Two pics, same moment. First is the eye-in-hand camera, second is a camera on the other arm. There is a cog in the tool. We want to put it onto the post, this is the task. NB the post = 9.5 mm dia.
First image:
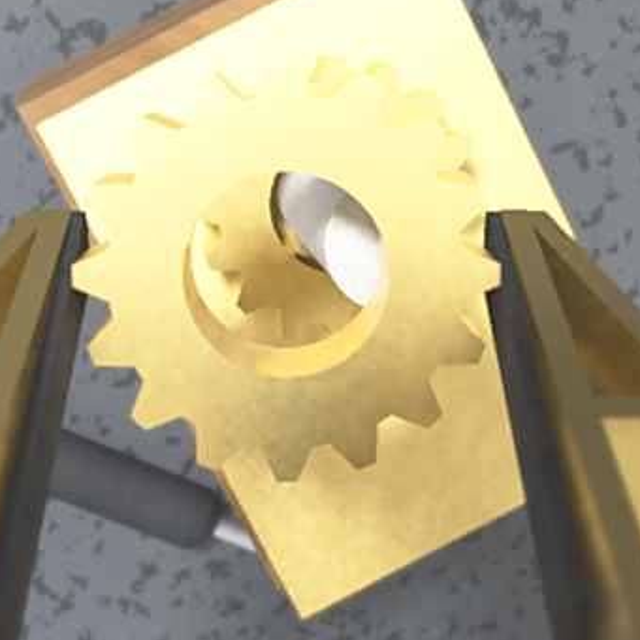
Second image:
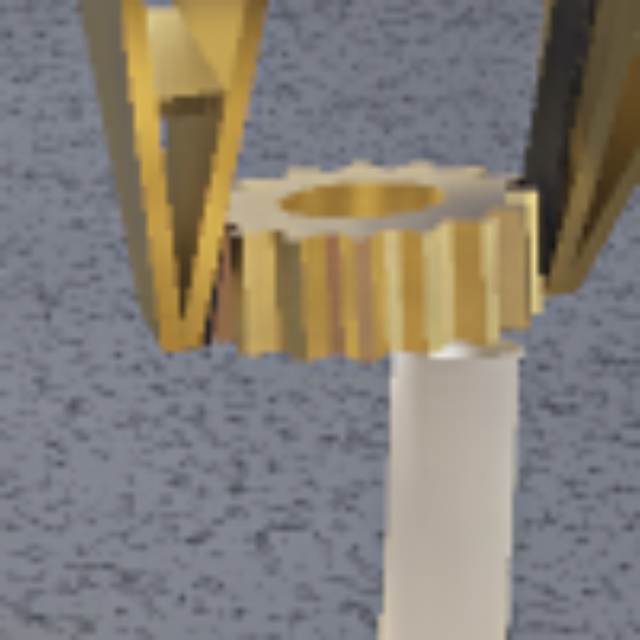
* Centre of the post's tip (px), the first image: (394, 244)
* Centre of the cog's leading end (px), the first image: (286, 255)
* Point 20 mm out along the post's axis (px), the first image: (451, 287)
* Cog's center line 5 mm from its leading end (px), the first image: (286, 265)
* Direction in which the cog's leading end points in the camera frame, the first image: [0.00, -0.15, 0.99]
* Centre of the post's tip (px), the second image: (456, 345)
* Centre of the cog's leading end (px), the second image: (366, 318)
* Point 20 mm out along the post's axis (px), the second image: (468, 84)
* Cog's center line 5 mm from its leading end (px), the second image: (363, 253)
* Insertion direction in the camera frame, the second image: [0.00, 0.97, 0.25]
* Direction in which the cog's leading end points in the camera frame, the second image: [0.08, 0.96, 0.27]
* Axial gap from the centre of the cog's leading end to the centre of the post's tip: 2.6 mm
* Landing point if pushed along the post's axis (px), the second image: (364, 351)
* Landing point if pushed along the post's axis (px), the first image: (282, 250)
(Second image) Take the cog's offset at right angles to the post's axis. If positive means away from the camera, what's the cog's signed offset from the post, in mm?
-3.4 mm
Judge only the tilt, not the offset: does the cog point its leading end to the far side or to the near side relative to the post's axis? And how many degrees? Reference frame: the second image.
2° to the far side
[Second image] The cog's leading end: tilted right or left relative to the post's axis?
Right
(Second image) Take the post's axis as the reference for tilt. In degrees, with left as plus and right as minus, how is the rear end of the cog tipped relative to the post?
+4°
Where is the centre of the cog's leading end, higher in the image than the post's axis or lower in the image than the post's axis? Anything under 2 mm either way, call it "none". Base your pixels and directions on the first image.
none
